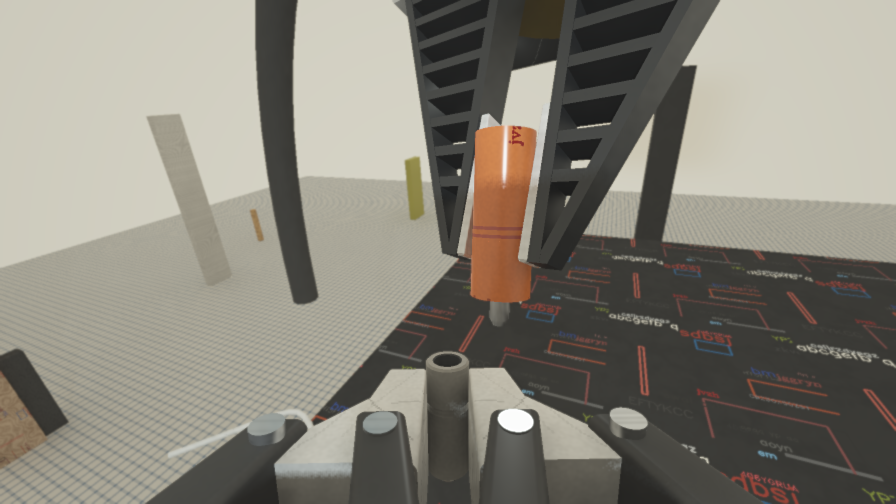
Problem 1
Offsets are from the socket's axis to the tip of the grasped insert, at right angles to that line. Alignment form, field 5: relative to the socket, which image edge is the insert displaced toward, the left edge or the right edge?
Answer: Right edge

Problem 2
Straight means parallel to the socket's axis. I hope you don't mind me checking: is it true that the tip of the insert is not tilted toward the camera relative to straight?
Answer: No

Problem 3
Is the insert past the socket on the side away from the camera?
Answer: Yes

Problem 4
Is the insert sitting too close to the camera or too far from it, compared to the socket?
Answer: Too far
